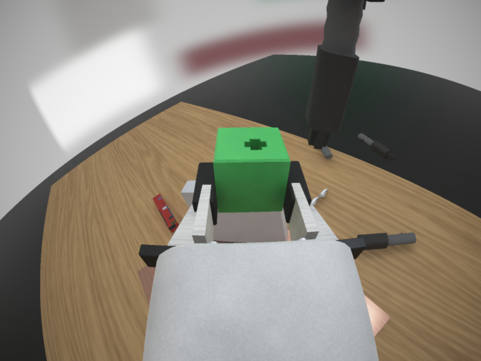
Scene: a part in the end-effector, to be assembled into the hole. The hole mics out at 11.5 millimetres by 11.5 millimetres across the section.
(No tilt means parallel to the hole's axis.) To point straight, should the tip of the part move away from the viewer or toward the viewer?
toward

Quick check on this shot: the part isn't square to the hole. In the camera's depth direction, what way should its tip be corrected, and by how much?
Toward the camera, 6°

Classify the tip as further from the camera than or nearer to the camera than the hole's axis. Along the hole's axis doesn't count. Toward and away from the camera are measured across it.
Further

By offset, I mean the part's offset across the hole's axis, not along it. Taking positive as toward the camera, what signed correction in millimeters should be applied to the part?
+7.9 mm

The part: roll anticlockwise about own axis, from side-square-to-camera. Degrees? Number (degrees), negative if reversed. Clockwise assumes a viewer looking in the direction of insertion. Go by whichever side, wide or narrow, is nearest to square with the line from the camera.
17

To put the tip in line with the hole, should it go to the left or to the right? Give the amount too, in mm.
Left, 32.7 mm

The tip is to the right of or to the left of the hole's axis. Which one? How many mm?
Right, 32.7 mm

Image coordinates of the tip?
(316, 143)

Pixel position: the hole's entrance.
(255, 143)

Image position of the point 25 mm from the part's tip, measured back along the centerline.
(327, 103)

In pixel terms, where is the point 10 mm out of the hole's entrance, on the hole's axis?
(256, 126)

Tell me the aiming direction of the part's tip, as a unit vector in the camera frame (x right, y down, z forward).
[-0.01, 0.69, 0.72]

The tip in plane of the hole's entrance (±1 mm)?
Yes

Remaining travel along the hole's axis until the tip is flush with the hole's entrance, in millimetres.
0.8 mm

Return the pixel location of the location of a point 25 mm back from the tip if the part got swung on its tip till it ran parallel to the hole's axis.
(324, 100)

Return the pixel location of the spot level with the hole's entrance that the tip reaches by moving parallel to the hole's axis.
(316, 145)

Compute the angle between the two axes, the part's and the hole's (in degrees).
7 degrees
